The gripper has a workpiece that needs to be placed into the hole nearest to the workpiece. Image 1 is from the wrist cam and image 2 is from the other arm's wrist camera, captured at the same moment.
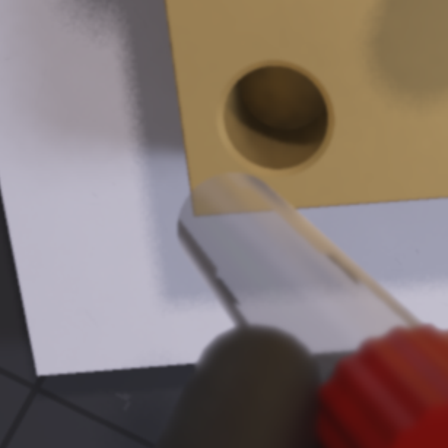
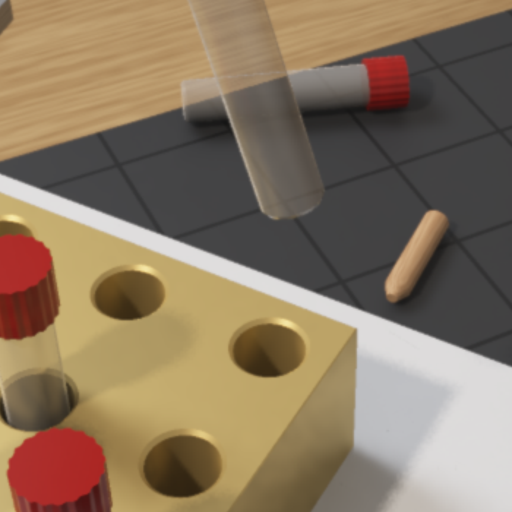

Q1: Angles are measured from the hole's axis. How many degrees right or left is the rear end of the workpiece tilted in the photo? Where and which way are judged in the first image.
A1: 19° right.
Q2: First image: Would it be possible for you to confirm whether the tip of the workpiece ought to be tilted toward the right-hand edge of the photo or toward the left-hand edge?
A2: It ought to be tilted toward the right-hand edge.
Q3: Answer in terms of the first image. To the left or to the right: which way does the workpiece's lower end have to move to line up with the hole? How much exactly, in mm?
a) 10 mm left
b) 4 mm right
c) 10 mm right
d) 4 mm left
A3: b
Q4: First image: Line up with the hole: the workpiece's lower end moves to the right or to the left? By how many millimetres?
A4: 4 mm right
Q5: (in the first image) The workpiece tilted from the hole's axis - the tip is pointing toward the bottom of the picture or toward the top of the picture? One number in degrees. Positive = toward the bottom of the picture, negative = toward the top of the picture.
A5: 0
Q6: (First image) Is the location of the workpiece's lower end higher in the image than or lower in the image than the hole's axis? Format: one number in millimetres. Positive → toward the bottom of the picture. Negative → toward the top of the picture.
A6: 5
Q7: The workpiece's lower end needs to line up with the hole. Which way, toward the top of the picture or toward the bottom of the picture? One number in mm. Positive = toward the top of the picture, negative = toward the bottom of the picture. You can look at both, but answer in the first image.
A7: 5
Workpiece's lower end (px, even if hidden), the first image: [230, 224]
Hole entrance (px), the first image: [275, 119]
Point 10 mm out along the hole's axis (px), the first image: [272, 133]
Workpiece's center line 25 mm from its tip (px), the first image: [287, 287]
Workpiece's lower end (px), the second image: [293, 202]
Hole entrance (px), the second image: [269, 347]
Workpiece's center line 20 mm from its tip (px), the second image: [265, 117]
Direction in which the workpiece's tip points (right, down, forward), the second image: [0.27, 0.79, 0.55]
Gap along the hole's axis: 40 mm
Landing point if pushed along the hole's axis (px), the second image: [294, 339]
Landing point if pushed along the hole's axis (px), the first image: [253, 151]
